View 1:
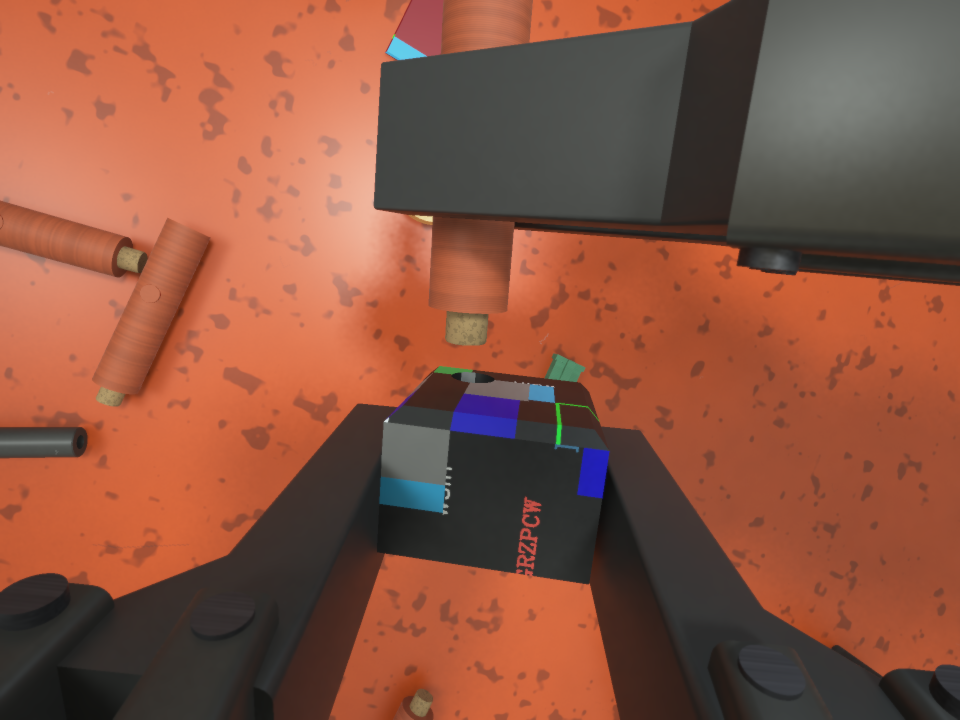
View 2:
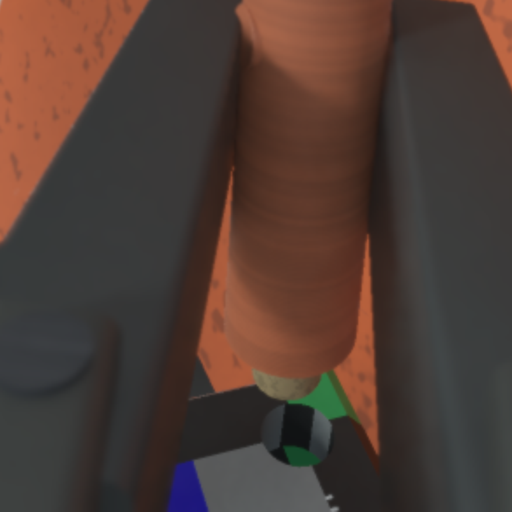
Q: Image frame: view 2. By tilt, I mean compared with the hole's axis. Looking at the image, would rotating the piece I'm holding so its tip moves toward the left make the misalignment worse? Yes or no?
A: No
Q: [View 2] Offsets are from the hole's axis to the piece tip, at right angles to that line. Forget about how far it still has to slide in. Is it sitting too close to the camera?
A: No
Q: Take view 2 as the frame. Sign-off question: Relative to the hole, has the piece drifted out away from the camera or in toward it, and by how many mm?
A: Out away from the camera, 1 mm
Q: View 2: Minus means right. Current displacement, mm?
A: 2 mm
